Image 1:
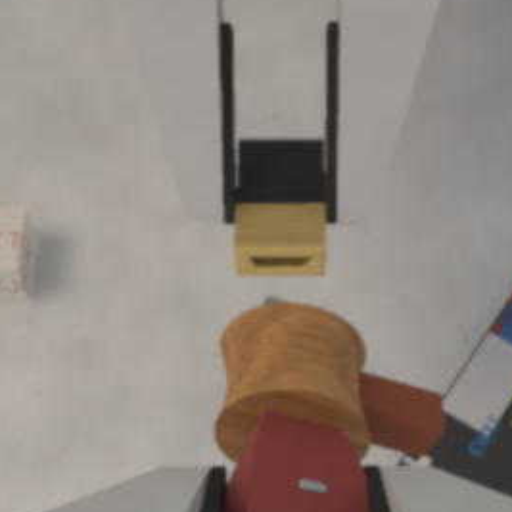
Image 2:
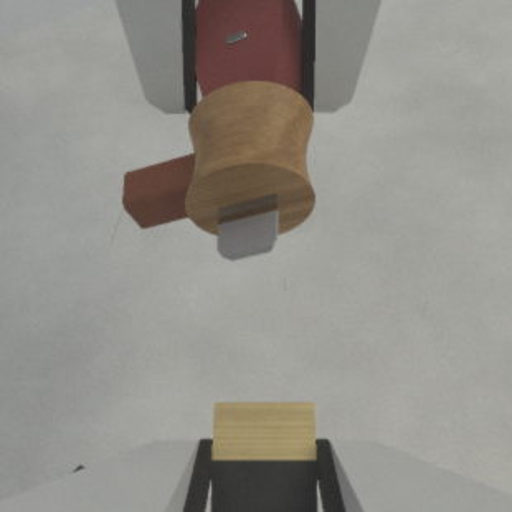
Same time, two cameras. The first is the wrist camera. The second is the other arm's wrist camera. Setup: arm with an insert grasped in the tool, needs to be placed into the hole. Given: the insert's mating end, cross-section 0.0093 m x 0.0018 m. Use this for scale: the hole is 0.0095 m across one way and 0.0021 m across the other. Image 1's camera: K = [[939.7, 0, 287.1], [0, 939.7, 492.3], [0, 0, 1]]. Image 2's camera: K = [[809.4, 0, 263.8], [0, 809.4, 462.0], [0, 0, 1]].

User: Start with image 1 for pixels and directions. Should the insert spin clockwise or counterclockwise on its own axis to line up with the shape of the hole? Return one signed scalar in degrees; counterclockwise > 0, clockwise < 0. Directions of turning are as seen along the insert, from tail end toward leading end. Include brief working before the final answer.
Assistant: Across its leading end, its midline runs from [267, 300] to [319, 315]
Matched to the hole, that would run from [265, 307] to [321, 307]
So it's rolled about 22° clockwise
=> 22
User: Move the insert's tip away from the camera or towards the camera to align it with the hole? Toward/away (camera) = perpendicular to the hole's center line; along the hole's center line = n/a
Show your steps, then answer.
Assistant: Image 1: leading end at [293, 307], hole at [280, 263]
Image 2: leading end at [249, 253], hole at [264, 412]
Let g be the gap along the axis, d the offset away from image 1's camera, and s the offset to the right in image 1
s ≈ 2.0 mm
In image 1 it looks 5.8 mm out along the axis: 0.74 g + 0.68 d - 0.01 s = 5.8
In image 2 it looks 22.4 mm out along the axis: 0.86 g - 0.5 d - 0.01 s = 22.4
Solving: g = 19.0 mm, d = -12.1 mm
=> Away
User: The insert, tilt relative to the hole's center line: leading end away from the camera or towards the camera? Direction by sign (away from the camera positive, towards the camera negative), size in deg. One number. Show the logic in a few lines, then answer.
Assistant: Leading end at [293, 307]
30 mm back along its center line: [292, 488]
If it were straight, that would be at [293, 504]
The difference has a component of 14.6 px towards the camera
At about 4.07 px/mm, that's 14.6 / 4.07 = 3.6 mm
Its tail end leans asin(3.6 / 30) = 7° that way, so its leading end points away from the camera
=> 7
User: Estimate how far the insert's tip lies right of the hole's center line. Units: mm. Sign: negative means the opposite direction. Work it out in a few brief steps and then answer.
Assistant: Leading end at [293, 307], hole at [280, 263]
Gap along the axis ≈ 18.9 mm
Pushed straight in, it lands at [293, 205]
Its miss has a component of 13.1 px right
Scale that way ≈ 6.68 px/mm
Offset = 13.1 / 6.68 = 2.0 mm
=> 2.0
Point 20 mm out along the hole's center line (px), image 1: [279, 368]
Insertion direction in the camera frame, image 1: [0.00, -0.88, 0.48]
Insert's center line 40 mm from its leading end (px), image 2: [251, 37]
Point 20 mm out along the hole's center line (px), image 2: [264, 301]
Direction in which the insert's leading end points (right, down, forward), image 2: [0.00, 0.94, -0.34]
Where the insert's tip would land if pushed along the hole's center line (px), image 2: [248, 366]
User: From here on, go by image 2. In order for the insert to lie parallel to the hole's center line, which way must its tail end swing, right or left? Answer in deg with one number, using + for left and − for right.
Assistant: 0
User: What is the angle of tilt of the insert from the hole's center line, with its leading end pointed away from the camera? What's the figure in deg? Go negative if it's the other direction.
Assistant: 7
